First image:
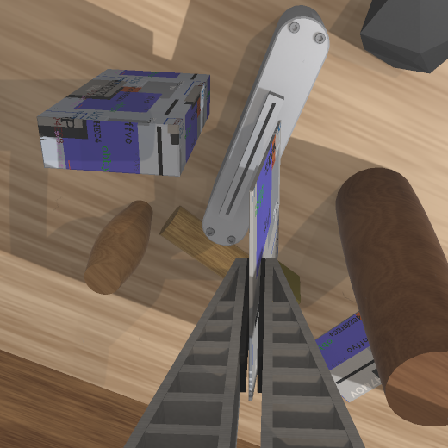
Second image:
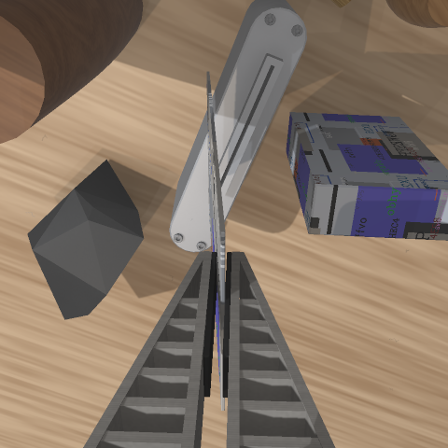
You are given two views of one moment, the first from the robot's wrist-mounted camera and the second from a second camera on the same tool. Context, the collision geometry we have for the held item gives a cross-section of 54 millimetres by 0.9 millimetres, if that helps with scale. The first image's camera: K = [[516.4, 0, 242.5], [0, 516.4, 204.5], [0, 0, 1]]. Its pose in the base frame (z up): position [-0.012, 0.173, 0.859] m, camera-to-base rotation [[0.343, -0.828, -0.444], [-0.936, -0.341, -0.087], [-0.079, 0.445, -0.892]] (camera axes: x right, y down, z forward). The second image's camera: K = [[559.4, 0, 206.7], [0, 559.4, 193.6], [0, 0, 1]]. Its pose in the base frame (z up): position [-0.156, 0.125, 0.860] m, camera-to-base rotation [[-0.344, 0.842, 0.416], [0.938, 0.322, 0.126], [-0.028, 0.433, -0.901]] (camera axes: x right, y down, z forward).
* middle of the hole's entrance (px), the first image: [249, 161]
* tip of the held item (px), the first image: [278, 190]
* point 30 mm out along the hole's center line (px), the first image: [243, 191]
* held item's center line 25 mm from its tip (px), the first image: [273, 212]
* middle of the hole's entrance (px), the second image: [243, 132]
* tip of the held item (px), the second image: [209, 146]
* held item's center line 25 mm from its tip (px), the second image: [211, 184]
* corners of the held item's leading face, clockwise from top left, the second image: [206, 75], [209, 75], [211, 207], [208, 207]
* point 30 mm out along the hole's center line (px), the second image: [246, 161]
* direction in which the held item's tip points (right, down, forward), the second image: [-0.03, -0.54, 0.84]
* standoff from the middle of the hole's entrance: 22 mm
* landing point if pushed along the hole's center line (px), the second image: [210, 125]
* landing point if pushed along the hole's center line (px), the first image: [279, 168]
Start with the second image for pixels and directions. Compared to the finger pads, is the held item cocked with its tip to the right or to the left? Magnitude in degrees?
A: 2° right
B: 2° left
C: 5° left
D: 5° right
C
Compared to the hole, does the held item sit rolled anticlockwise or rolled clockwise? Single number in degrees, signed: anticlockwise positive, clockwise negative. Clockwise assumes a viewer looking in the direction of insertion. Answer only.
22
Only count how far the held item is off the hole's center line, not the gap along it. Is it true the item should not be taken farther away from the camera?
No
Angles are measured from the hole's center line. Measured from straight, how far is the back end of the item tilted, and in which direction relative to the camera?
7°, away from the camera
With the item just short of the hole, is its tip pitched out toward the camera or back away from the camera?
Out toward the camera
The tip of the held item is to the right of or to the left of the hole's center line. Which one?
left
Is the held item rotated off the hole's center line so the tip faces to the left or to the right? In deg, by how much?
3° left
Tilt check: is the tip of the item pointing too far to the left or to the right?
left
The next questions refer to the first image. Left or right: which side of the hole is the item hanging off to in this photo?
right
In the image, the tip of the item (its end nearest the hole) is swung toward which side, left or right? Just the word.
right
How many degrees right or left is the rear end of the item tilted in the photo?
4° left.
